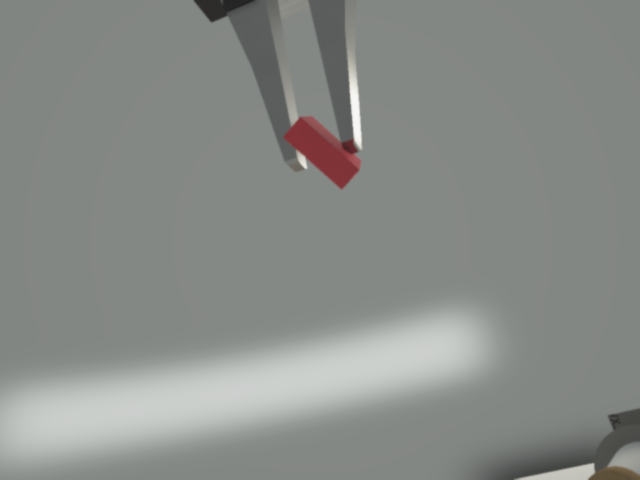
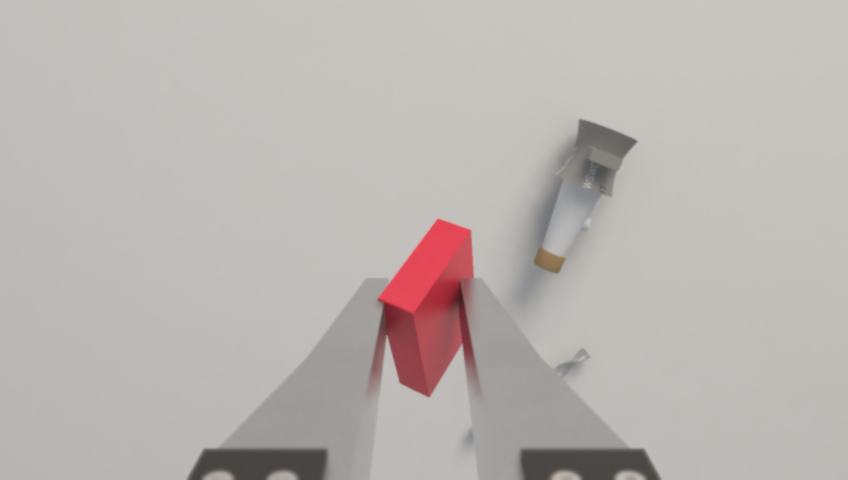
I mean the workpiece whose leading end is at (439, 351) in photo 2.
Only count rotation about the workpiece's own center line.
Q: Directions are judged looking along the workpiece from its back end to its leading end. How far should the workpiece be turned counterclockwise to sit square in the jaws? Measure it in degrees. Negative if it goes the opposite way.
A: 30
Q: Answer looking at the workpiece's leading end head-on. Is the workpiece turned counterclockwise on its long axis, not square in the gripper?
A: yes
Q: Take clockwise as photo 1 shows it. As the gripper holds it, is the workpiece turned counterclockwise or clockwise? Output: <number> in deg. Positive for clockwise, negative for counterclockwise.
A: -30
